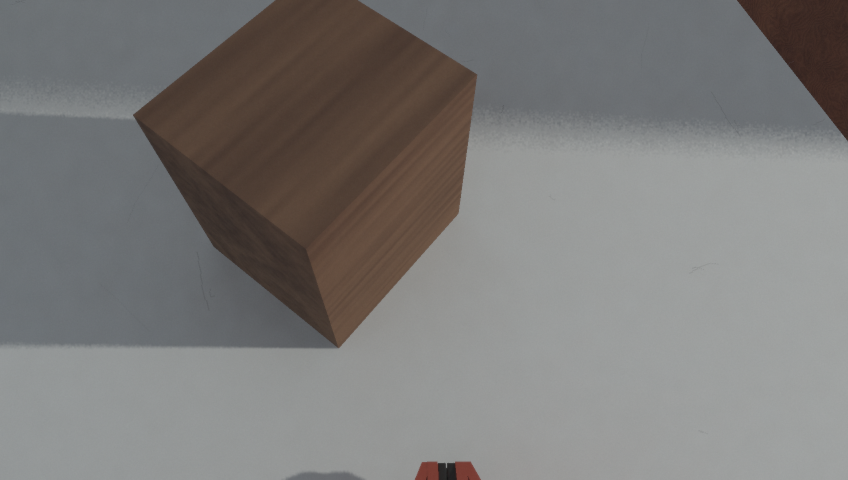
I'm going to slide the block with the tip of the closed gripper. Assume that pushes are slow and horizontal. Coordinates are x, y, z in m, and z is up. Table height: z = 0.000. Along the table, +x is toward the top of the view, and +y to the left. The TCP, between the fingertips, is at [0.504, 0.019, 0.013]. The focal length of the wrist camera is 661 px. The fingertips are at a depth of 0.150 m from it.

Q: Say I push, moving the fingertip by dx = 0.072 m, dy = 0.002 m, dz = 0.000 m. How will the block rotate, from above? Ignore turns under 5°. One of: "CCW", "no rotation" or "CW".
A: CCW

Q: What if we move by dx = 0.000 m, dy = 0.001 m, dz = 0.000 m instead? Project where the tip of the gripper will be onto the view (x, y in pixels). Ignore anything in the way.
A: [439, 470]
